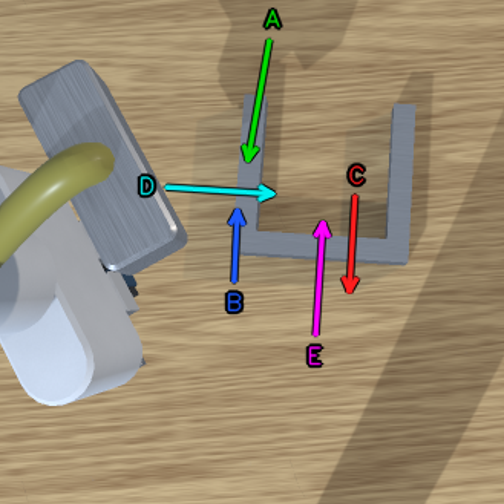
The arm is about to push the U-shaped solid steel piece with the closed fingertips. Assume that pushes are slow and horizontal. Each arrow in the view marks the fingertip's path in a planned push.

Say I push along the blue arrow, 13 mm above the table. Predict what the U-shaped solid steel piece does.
It slides, and turns clockwise by about 25° (seen from above).
